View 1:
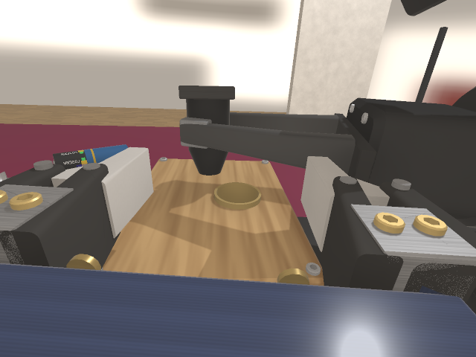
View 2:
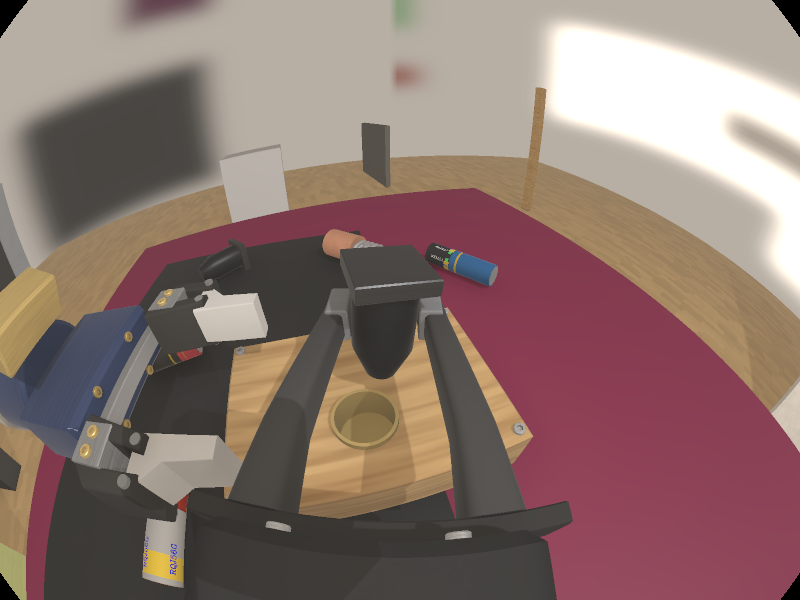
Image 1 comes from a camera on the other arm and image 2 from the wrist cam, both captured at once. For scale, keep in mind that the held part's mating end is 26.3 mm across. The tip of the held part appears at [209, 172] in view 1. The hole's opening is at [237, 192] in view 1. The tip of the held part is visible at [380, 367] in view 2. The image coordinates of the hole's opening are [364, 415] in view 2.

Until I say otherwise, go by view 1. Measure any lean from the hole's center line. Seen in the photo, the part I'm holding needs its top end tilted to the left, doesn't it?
No
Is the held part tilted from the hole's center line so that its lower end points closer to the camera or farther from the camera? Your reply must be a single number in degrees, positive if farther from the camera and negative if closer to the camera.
-6
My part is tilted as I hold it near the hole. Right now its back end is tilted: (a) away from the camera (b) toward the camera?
a
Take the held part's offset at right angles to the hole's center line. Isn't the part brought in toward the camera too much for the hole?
No
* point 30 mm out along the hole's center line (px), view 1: [240, 147]
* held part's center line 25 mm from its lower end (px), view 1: [208, 134]
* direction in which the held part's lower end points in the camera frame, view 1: [-0.01, 0.95, 0.32]
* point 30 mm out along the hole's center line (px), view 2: [357, 372]
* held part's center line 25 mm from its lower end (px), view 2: [383, 325]
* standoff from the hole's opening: 8.3 mm
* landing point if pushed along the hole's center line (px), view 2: [381, 378]
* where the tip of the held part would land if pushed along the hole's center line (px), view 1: [209, 183]
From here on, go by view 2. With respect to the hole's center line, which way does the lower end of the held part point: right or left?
left
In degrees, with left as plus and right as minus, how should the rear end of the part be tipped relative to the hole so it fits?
+5°
